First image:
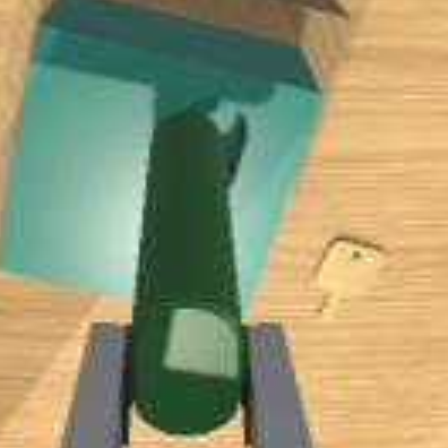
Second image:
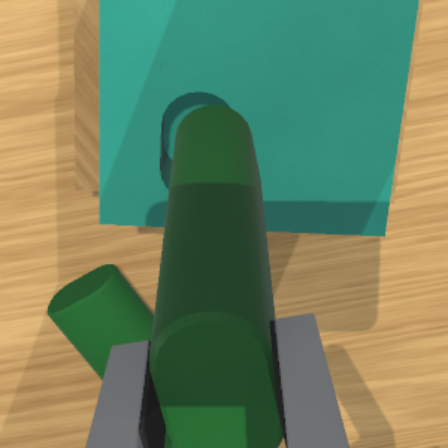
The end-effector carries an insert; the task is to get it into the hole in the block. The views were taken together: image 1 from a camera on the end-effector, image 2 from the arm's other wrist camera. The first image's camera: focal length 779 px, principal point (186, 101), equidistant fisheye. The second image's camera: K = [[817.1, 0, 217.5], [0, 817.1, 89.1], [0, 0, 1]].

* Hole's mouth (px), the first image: (206, 151)
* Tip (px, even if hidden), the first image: (186, 164)
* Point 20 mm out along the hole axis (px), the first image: (207, 179)
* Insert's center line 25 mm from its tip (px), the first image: (186, 202)
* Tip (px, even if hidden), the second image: (218, 160)
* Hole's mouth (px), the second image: (197, 148)
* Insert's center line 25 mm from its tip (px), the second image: (218, 202)
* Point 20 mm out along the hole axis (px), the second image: (196, 178)
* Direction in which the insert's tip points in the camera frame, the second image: [0.00, -0.36, 0.93]
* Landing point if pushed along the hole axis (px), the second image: (218, 145)
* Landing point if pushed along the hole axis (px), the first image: (186, 150)
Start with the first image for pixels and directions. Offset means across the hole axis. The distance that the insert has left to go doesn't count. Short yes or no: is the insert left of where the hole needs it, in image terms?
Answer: Yes
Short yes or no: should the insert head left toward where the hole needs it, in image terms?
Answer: No
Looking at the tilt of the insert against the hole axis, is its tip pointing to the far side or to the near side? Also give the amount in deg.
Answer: 0°
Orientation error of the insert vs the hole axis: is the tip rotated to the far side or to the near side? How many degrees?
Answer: 0°
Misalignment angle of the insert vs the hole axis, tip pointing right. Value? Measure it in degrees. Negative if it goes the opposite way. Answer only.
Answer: 0
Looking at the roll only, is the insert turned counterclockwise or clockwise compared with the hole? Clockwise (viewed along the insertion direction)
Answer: Counterclockwise
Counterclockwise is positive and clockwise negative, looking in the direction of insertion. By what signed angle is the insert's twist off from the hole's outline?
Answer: +14°
